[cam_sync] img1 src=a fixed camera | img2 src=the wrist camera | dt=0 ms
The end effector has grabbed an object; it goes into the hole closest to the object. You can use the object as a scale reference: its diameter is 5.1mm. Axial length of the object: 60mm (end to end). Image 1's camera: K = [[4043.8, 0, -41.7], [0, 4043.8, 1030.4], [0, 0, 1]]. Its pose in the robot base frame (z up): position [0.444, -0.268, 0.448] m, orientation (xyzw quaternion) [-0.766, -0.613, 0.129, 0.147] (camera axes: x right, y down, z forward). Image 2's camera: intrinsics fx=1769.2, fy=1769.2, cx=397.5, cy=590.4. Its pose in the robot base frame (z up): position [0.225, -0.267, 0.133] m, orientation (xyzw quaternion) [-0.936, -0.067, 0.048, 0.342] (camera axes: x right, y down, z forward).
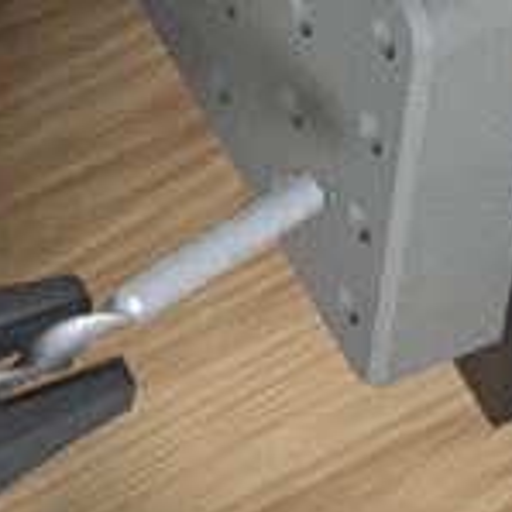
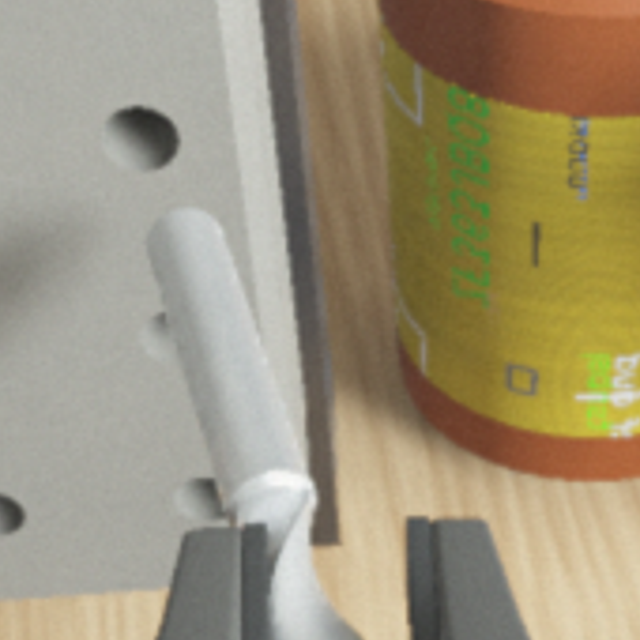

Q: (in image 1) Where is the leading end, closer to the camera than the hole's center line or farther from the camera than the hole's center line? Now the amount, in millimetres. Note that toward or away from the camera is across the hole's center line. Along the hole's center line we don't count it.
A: farther, 0.1 mm
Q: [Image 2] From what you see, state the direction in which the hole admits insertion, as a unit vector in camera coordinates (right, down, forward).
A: [-0.05, -0.76, 0.65]
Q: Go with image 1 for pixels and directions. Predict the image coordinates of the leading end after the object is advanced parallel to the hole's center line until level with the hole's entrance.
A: (381, 160)
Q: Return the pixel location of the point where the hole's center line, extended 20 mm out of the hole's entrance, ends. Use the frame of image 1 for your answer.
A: (212, 196)
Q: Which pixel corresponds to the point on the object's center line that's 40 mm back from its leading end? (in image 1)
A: (33, 364)
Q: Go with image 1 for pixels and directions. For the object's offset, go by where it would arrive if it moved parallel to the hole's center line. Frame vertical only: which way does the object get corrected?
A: Toward the top
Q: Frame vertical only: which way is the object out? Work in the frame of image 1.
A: Toward the bottom
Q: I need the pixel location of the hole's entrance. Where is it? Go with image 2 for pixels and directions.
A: (140, 139)
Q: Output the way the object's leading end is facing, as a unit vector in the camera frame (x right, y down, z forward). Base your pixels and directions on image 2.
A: [-0.27, -0.70, 0.67]
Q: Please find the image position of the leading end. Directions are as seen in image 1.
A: (313, 187)
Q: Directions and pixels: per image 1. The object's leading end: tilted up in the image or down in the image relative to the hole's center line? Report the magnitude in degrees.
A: up, 9°
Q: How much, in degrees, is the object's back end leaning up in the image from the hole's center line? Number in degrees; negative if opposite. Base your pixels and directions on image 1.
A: -9
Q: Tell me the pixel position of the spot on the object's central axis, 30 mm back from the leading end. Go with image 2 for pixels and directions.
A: (284, 548)
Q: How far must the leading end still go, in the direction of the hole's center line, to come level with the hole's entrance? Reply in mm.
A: 8.6 mm
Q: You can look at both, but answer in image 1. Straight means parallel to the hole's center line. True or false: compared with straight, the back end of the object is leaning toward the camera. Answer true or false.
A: true
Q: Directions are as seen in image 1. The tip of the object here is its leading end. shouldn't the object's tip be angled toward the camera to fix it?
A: yes
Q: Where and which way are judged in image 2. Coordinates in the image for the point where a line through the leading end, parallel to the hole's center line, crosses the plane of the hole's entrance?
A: (185, 158)
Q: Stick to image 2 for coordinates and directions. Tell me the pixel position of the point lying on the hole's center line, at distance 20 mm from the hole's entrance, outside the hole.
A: (127, 335)
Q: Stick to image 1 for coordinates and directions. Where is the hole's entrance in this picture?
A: (370, 132)
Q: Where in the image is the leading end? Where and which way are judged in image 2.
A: (182, 237)
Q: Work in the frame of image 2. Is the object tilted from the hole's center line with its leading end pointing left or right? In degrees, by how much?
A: left, 12°
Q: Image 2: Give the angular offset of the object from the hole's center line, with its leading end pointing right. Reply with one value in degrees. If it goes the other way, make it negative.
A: -12
